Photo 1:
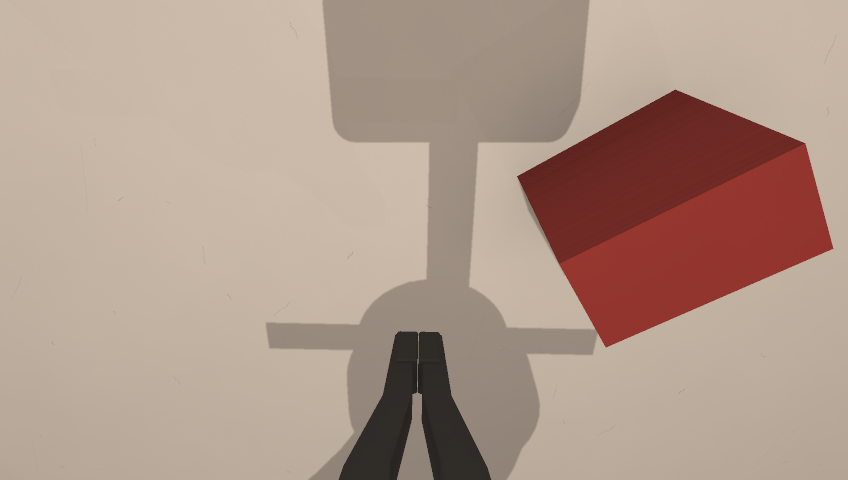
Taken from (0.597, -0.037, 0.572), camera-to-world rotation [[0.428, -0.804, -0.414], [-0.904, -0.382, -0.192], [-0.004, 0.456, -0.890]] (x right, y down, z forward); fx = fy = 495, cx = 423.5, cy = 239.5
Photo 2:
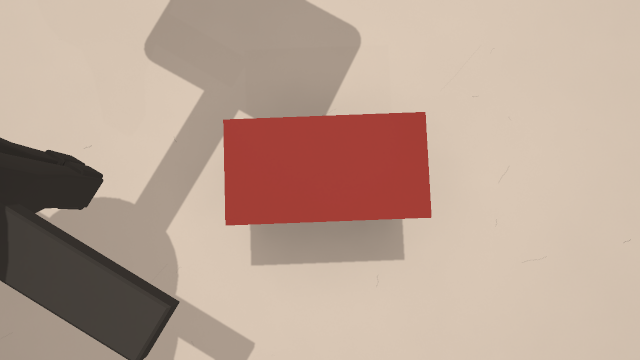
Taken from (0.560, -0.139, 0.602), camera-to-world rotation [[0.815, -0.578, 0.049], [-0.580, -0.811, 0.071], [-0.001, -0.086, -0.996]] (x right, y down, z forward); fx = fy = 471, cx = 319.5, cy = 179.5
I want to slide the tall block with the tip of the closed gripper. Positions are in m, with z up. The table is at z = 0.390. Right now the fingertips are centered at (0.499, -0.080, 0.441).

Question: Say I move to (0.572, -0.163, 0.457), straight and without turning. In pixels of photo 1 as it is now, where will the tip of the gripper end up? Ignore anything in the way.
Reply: (801, 299)

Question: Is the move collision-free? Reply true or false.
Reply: false

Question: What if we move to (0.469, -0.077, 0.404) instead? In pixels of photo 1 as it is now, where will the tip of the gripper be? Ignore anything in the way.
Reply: (382, 339)

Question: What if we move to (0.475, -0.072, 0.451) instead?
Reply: (362, 410)

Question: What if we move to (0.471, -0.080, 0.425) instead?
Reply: (387, 373)

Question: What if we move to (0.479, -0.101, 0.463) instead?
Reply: (448, 458)

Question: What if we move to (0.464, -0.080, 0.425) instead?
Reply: (380, 385)

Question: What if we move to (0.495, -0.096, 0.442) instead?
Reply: (454, 372)
